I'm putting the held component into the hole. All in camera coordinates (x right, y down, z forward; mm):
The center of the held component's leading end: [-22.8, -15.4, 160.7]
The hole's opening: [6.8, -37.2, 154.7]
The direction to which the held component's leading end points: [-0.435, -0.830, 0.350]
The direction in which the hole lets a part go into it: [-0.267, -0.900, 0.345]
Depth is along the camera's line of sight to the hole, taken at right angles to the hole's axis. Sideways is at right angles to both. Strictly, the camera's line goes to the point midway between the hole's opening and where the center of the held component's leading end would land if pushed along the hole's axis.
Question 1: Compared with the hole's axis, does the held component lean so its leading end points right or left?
Left

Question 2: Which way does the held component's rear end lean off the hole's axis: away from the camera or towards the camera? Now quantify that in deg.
Towards, 1 degree

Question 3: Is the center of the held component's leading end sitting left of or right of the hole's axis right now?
Left

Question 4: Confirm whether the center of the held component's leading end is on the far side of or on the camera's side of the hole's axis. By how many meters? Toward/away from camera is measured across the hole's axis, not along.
Far side, 0.0099 m
